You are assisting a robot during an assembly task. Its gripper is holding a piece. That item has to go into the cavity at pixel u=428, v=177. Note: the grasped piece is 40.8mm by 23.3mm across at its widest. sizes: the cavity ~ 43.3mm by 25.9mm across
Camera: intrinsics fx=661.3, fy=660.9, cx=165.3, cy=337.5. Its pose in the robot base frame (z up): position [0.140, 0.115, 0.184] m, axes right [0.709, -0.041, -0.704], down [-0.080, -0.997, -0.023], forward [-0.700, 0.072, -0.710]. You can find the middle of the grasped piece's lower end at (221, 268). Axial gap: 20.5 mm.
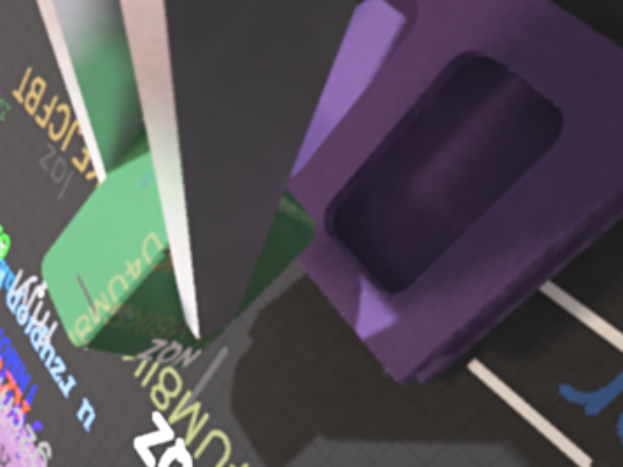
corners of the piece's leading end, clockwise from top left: (261, 161), (320, 232), (182, 371), (142, 296)
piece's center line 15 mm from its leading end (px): (172, 248)
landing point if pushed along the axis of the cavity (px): (280, 277)
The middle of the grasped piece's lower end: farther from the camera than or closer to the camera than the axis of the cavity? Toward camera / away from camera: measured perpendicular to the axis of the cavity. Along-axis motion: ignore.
farther
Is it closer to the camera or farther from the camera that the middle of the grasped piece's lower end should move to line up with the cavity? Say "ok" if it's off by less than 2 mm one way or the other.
closer
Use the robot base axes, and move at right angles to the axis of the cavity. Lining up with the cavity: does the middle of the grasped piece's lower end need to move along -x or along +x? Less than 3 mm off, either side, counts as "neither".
+x
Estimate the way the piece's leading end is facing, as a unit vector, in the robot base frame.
[-0.04, -0.14, -0.99]
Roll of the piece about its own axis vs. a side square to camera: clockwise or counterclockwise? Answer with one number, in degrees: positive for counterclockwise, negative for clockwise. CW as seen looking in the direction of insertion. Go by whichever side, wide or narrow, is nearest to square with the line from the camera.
-28
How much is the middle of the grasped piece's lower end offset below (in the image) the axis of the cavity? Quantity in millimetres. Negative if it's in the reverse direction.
27.1
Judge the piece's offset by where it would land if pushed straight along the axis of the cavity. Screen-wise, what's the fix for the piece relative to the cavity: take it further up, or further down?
Take it further up on the screen.
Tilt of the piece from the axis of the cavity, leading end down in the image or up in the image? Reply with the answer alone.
down
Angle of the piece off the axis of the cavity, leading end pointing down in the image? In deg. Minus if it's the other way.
8
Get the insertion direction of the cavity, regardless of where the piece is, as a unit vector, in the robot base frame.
[0.00, 0.00, -1.00]
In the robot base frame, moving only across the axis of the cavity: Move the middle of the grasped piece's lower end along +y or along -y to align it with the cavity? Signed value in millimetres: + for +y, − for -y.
14.1
